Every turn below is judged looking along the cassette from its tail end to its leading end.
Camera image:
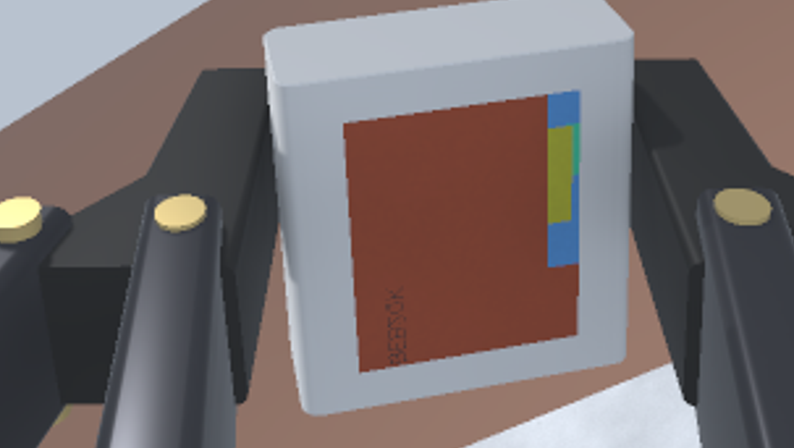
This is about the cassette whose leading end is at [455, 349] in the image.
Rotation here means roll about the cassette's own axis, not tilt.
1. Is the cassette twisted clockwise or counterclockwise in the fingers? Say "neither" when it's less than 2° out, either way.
Counterclockwise
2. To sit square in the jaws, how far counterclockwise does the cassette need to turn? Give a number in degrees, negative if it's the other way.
-13
